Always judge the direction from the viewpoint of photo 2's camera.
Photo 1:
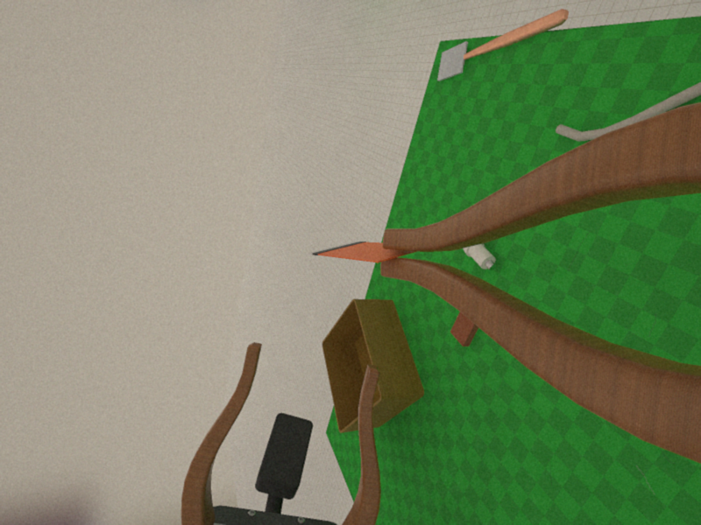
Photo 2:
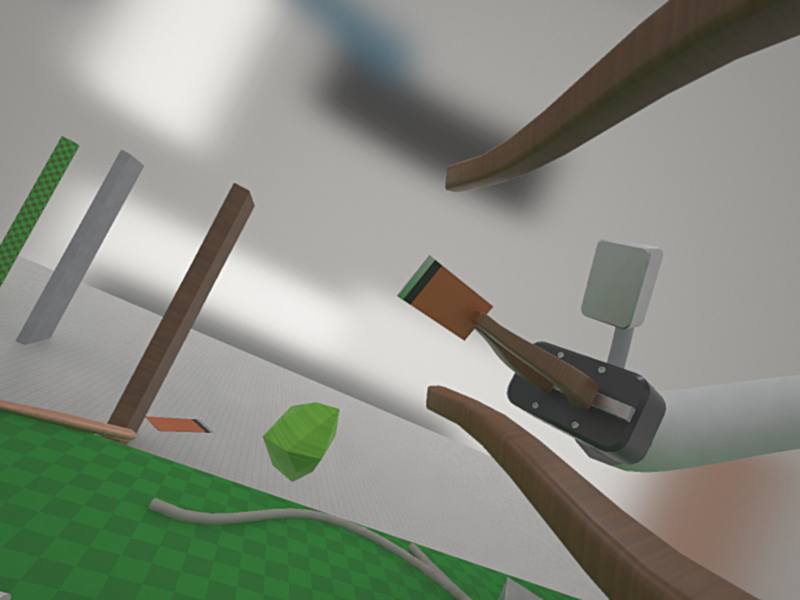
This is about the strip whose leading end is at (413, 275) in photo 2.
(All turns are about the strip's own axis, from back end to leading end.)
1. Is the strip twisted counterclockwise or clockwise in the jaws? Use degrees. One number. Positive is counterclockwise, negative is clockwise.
-16.7
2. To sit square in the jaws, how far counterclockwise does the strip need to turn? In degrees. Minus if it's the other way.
16.7
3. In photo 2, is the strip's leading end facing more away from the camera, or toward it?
Toward
